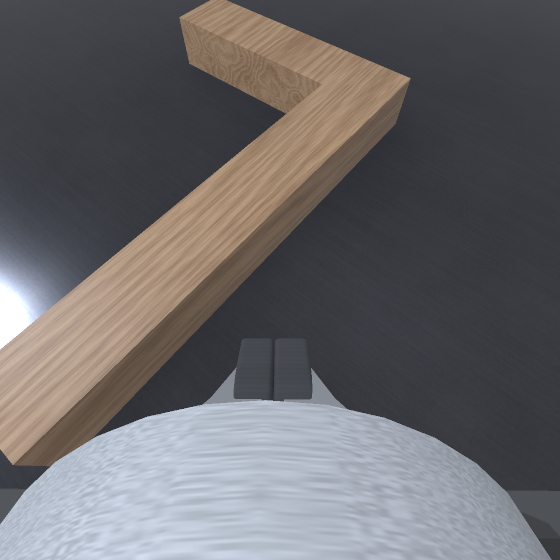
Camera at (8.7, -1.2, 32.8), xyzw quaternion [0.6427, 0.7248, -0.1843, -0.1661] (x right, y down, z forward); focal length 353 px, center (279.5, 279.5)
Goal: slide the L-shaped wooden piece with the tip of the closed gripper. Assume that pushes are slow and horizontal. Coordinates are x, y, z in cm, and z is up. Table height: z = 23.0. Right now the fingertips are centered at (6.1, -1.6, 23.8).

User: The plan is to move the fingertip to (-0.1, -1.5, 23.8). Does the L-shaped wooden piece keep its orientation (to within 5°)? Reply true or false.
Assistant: true

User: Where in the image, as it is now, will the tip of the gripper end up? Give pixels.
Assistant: (302, 182)

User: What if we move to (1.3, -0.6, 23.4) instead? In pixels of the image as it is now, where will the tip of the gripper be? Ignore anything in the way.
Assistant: (323, 226)

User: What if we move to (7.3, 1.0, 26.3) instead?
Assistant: (413, 403)
